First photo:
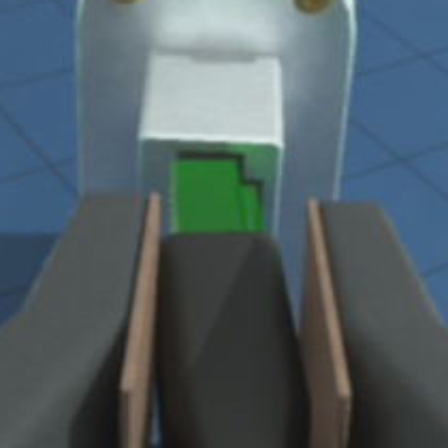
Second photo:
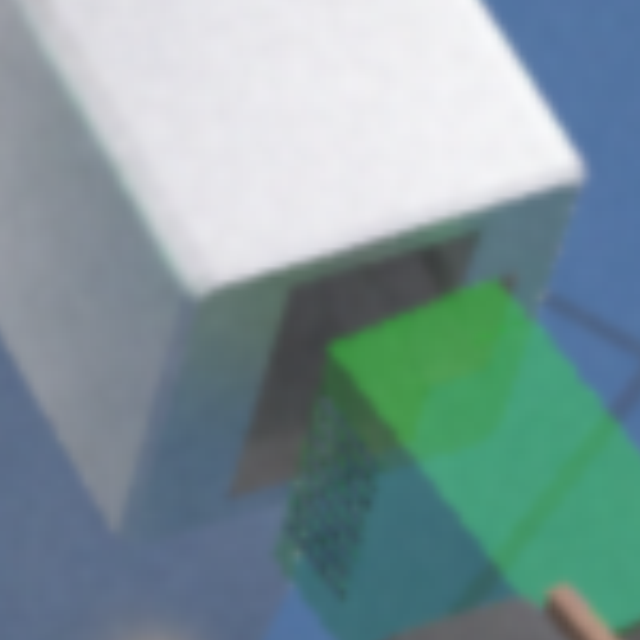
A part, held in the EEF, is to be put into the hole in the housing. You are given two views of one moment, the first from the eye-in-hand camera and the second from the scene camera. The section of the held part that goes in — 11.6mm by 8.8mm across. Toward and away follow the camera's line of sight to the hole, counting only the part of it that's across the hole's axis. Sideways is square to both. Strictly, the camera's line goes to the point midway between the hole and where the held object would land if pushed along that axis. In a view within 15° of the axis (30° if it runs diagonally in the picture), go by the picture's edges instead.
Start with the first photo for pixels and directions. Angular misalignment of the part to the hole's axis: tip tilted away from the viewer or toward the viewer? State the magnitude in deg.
Away, 1°

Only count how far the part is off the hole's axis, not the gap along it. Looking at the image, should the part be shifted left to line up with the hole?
No

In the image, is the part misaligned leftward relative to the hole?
Yes

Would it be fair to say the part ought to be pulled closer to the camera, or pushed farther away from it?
pushed

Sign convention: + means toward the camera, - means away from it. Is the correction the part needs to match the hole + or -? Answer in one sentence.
The correction is -.

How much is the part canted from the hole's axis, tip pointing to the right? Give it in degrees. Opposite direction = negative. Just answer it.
-6

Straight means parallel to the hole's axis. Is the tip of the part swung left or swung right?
It's swung left.

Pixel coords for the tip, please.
[201, 205]

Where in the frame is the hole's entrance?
[208, 198]

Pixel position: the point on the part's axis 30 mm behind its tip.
[229, 406]

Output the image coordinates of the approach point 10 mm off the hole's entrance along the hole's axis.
[206, 257]

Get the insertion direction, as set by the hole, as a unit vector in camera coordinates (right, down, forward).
[-0.03, -0.57, 0.82]

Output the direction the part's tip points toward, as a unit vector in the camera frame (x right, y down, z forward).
[-0.14, -0.55, 0.82]

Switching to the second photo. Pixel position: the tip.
[379, 415]

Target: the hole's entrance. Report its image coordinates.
[352, 366]

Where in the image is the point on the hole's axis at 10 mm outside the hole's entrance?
[486, 591]

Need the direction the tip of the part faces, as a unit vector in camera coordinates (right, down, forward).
[-0.44, -0.75, 0.50]

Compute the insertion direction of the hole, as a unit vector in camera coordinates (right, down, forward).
[-0.34, -0.79, 0.51]

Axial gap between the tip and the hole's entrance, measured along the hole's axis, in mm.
3 mm

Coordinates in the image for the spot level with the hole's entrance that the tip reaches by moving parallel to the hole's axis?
[340, 350]

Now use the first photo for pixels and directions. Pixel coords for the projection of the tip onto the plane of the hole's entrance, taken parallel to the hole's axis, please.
[202, 189]

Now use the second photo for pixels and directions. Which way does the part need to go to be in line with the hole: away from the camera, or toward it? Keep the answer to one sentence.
It needs to go away from the camera.

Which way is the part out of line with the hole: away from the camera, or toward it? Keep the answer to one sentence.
It is out of line toward the camera.
